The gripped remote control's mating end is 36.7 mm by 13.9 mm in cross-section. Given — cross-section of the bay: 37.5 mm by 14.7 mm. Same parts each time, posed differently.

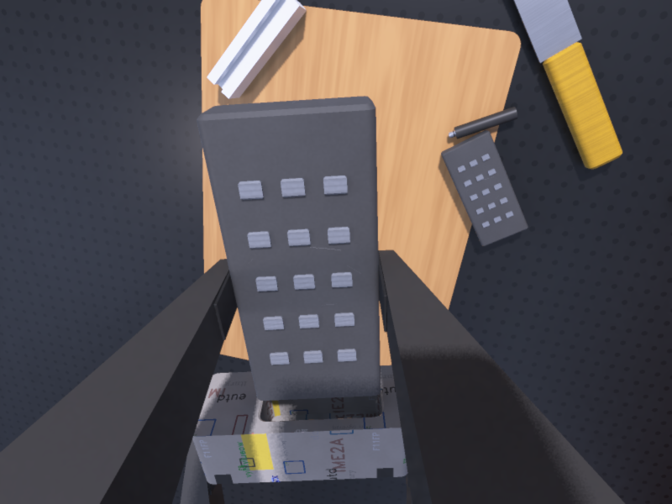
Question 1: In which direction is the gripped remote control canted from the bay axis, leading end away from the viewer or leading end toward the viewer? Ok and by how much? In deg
0°
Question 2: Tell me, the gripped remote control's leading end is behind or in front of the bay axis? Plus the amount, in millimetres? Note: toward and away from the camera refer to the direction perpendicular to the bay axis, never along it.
0.0 mm
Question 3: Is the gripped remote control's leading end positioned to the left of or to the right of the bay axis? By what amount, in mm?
0.0 mm
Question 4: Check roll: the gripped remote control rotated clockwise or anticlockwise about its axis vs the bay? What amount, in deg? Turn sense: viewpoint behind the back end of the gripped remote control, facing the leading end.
0°

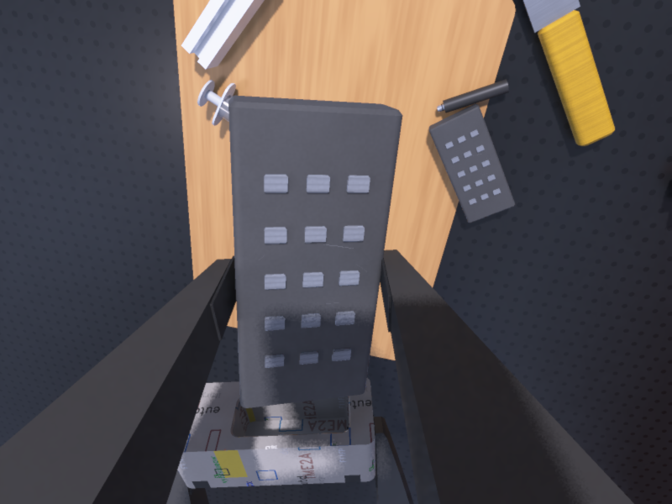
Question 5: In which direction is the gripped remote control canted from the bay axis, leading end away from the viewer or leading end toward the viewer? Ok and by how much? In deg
8° toward
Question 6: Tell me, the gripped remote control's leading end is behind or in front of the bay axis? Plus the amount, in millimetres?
2.8 mm in front
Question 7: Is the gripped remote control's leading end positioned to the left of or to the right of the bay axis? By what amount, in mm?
4.7 mm right
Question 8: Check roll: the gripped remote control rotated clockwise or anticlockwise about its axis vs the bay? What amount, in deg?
13° anticlockwise

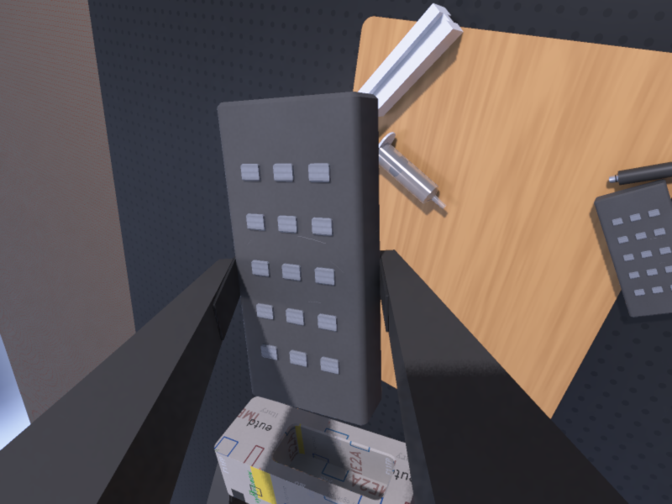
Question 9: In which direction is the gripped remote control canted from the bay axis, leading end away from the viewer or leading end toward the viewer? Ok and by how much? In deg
10° toward
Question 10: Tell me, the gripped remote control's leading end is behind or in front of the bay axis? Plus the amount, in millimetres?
1.5 mm behind
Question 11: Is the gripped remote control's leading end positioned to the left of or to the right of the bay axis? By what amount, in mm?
2.9 mm left
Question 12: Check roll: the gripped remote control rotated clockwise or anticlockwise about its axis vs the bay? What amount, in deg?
0°

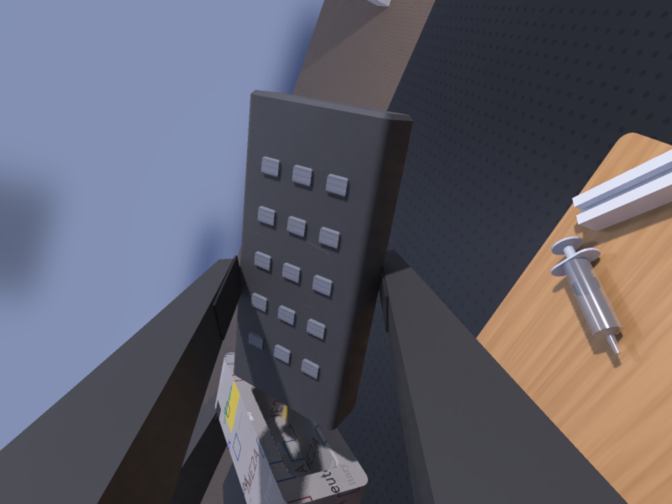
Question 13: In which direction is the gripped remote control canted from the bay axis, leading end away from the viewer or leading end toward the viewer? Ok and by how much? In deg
3° away
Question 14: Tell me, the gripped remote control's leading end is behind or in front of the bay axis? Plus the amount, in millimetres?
1.6 mm in front
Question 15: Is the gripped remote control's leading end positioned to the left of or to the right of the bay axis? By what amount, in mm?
2.2 mm left
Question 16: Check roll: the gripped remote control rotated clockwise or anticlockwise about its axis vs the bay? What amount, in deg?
31° anticlockwise

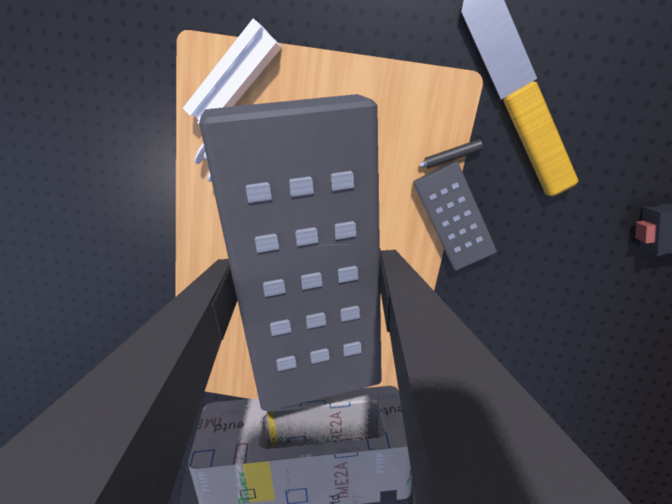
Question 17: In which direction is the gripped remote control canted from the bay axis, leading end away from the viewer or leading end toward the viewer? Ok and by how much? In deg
4° away
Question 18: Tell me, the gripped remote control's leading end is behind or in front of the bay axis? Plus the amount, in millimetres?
3.7 mm behind
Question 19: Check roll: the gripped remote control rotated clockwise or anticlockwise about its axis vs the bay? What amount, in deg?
9° anticlockwise

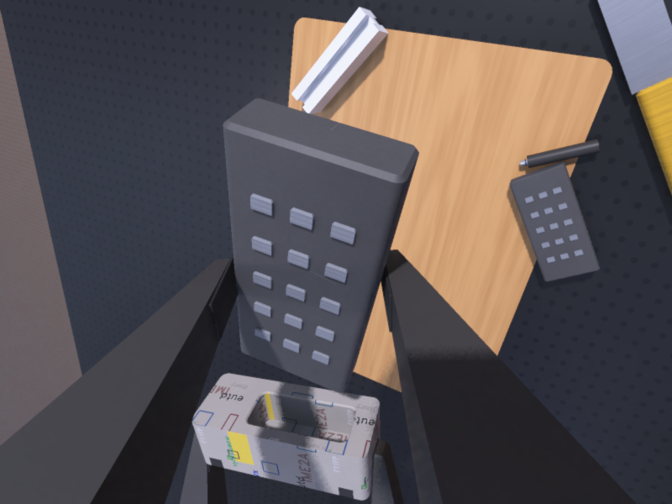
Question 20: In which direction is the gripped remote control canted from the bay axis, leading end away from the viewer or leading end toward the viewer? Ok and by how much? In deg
18° away
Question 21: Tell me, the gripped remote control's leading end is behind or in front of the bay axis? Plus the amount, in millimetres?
0.6 mm behind
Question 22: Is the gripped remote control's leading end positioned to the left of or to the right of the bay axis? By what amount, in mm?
2.2 mm right
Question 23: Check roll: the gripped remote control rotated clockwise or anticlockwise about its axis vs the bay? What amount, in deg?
5° clockwise

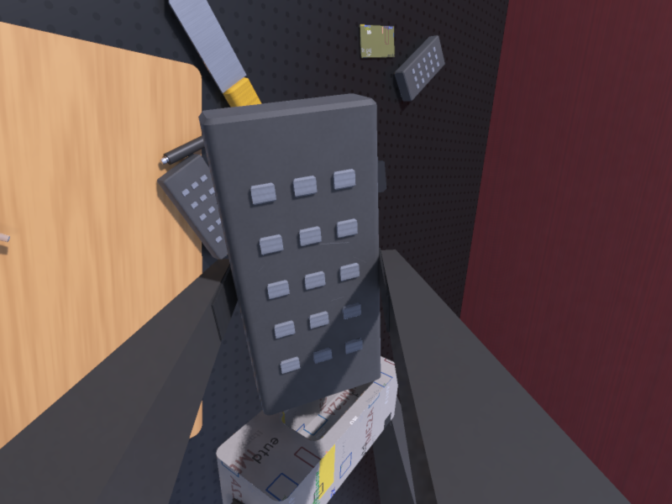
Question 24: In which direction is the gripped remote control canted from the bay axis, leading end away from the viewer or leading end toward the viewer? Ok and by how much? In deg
3° away
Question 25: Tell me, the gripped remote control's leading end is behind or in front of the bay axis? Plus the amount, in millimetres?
6.2 mm in front
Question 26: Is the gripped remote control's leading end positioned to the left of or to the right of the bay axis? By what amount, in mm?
4.5 mm left
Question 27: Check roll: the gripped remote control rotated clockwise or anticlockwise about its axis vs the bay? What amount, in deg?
34° clockwise

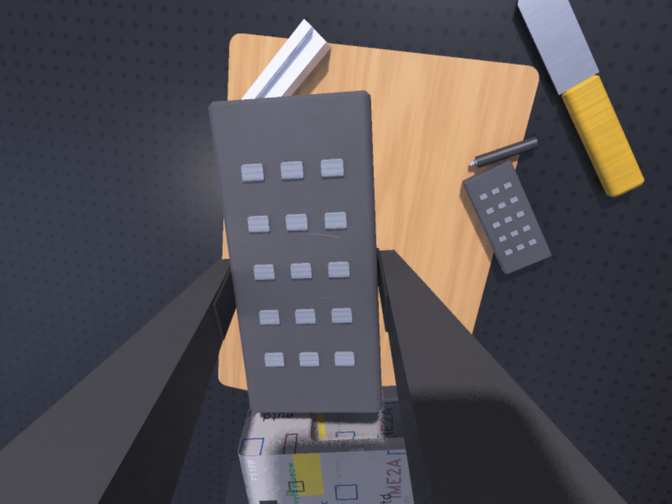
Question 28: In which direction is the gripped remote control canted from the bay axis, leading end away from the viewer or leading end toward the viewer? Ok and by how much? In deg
7° toward
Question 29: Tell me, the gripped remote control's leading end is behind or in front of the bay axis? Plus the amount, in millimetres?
1.0 mm in front
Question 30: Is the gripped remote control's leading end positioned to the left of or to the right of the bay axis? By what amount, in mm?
15.9 mm left
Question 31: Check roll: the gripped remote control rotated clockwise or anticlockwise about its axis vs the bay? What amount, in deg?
4° clockwise
